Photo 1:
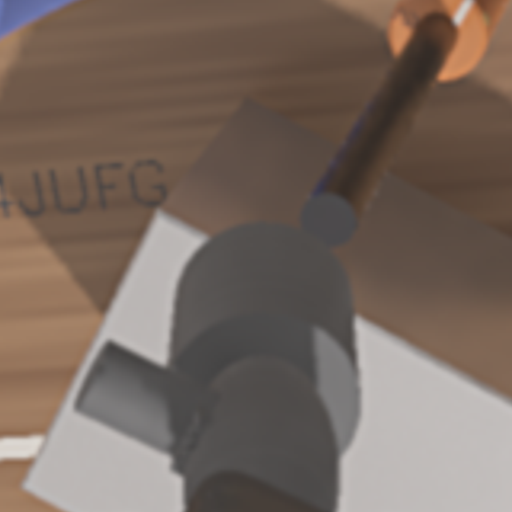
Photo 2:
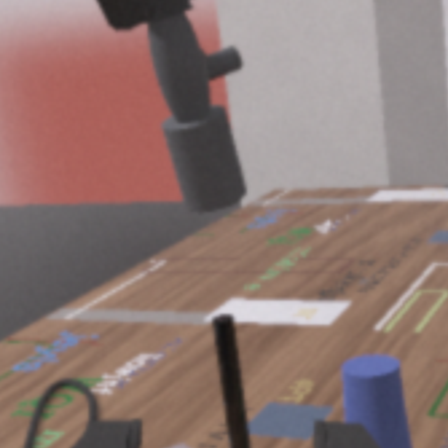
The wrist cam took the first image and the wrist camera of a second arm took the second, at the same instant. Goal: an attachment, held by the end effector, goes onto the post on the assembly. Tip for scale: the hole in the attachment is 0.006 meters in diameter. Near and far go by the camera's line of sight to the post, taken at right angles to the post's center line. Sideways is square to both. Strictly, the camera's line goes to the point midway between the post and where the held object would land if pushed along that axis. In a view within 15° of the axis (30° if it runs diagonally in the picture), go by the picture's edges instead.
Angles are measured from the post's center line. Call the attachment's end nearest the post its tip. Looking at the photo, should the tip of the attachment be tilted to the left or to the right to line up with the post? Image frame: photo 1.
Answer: To the right.
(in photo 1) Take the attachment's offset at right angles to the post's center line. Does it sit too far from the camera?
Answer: No.
